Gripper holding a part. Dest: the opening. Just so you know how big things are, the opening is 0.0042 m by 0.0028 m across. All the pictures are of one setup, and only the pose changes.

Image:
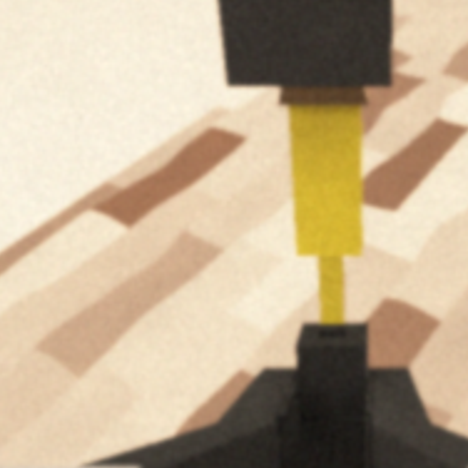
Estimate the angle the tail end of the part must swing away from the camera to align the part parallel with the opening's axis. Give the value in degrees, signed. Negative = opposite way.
0
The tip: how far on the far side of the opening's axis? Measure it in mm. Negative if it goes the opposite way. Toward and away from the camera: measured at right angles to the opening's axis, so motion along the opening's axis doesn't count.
0.0
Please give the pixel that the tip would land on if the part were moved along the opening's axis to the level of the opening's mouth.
(333, 333)

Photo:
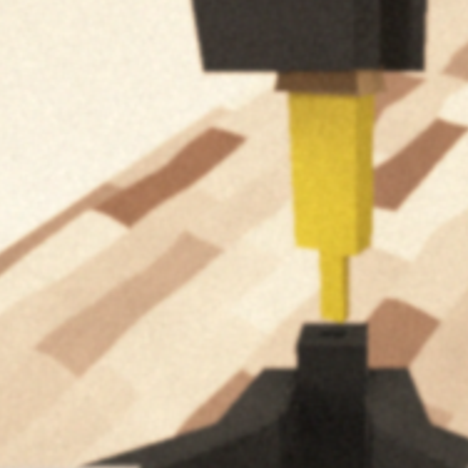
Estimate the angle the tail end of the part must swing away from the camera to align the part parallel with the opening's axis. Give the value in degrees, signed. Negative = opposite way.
4
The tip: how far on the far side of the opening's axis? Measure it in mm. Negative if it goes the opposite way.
-3.1
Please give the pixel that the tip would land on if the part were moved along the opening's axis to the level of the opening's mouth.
(336, 341)

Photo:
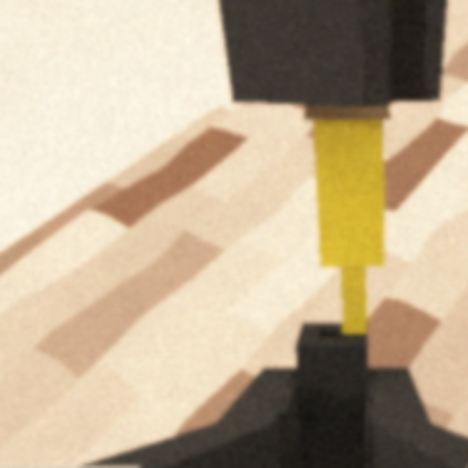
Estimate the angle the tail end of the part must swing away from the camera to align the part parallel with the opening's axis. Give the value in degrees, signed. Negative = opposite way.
-1
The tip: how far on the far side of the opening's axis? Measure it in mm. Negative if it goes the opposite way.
0.1
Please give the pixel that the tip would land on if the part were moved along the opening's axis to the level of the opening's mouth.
(355, 332)

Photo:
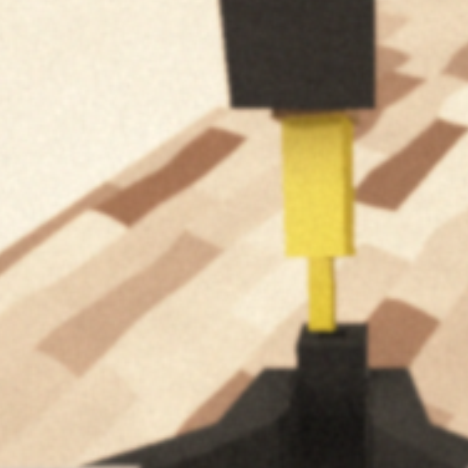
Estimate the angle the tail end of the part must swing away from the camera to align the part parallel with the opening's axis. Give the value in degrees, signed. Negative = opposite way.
-16
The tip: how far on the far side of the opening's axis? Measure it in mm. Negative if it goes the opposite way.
0.3
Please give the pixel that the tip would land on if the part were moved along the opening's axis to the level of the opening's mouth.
(323, 332)

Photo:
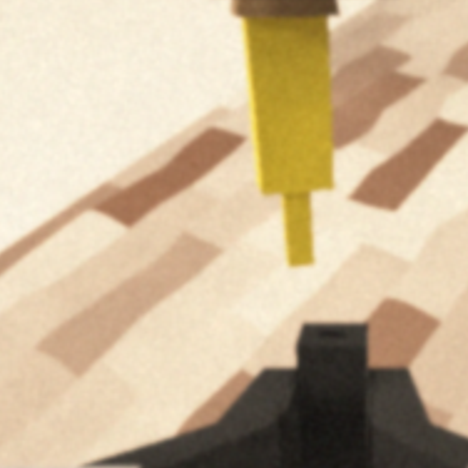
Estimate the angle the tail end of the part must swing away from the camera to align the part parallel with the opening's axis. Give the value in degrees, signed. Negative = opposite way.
8
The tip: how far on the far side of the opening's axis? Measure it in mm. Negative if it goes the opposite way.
-3.0
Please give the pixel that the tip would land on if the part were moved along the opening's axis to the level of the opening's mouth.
(304, 342)

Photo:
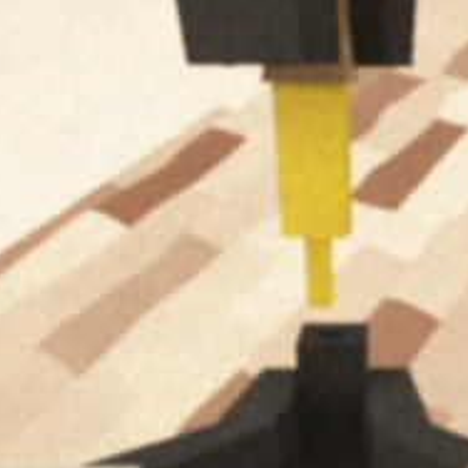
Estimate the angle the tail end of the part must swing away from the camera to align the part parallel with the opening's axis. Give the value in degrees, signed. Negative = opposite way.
0
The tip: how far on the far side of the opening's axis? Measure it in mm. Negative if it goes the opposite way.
0.3
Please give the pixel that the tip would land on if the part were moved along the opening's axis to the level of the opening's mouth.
(321, 333)

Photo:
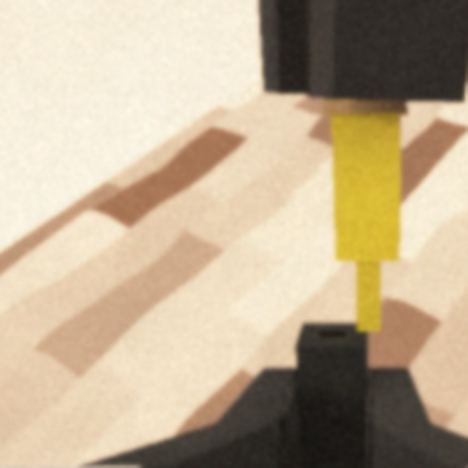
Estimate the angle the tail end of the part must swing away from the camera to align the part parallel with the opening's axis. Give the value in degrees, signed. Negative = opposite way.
-5
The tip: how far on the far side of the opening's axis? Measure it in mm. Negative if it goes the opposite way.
-0.4
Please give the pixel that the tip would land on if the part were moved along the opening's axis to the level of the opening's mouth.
(369, 333)

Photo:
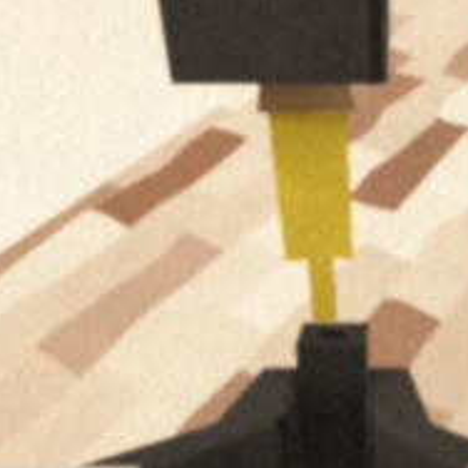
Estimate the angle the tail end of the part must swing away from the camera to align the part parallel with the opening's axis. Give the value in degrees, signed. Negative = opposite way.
12
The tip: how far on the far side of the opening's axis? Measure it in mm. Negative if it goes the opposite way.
-0.9
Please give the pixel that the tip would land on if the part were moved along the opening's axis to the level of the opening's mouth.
(325, 335)
